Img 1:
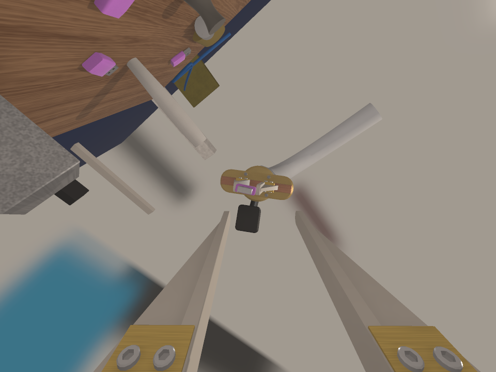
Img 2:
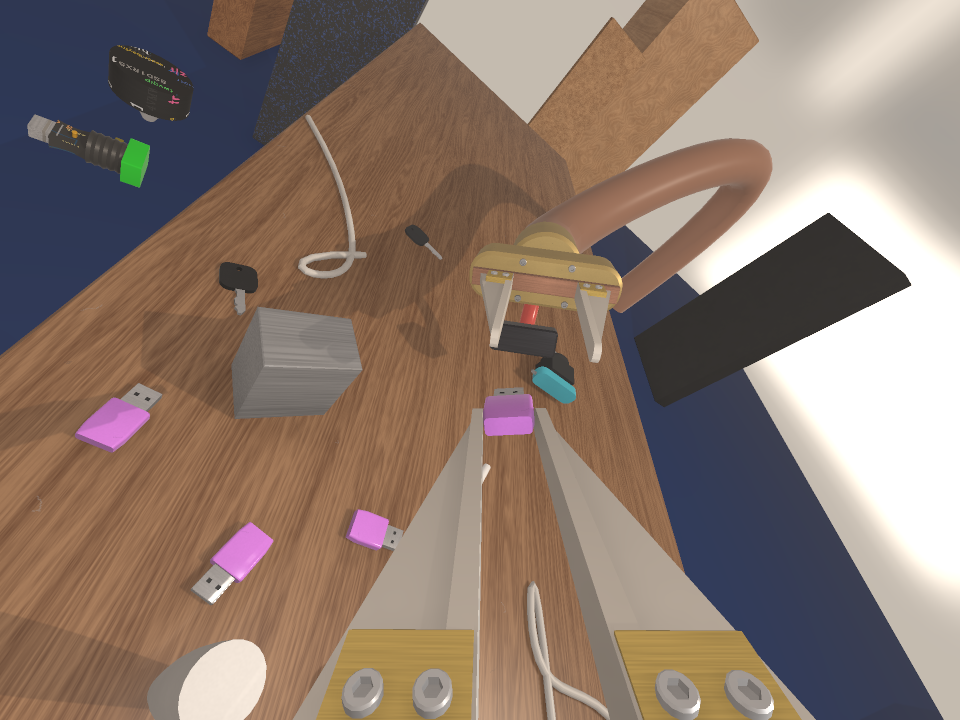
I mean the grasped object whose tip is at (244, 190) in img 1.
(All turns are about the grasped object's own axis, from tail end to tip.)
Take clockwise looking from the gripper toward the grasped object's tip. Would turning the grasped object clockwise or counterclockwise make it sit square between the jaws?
clockwise
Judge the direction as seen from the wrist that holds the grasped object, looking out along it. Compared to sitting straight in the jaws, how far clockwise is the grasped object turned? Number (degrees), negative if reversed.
-5
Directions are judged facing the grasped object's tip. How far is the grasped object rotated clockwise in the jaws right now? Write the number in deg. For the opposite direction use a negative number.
5
